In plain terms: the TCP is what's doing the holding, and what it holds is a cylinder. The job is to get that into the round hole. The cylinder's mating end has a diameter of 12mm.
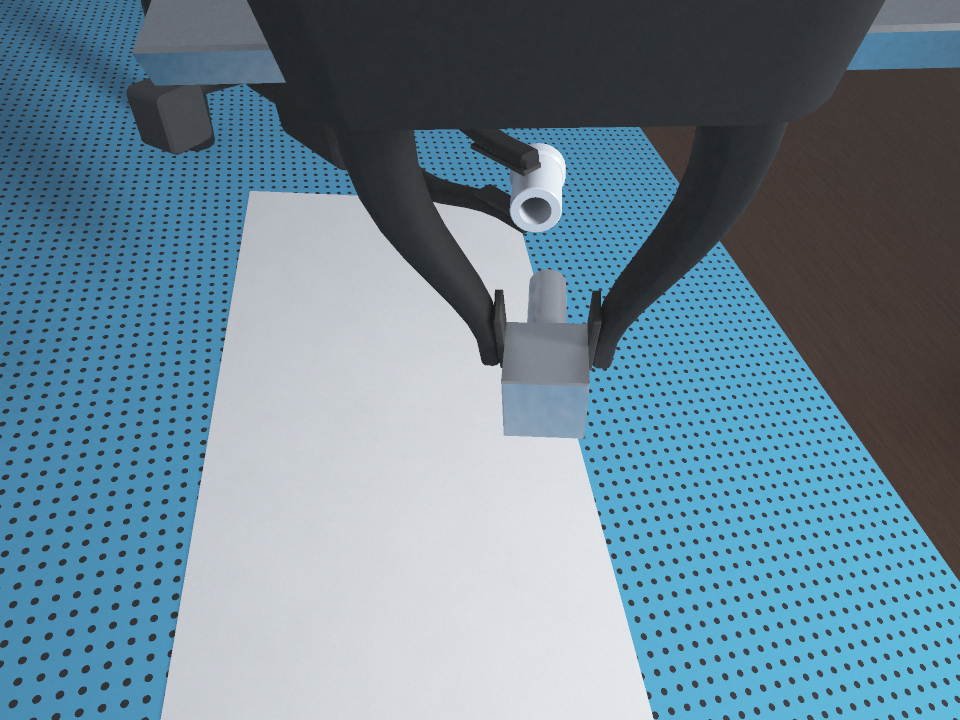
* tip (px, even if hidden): (547, 281)
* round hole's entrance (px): (535, 211)
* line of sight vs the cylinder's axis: 38 degrees
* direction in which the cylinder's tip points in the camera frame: [0.09, -0.71, 0.70]
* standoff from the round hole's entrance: 4.57 cm
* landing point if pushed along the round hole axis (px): (549, 205)
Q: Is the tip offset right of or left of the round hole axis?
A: right
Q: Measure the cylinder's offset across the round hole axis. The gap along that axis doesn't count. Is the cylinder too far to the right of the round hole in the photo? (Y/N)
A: Y
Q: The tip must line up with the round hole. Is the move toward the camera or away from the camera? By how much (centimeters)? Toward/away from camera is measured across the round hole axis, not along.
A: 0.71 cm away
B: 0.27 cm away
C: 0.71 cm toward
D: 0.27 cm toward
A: B
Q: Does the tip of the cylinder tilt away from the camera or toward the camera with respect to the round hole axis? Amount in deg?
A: 1 degree away
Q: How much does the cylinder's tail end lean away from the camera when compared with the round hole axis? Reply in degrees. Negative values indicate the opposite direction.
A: -1
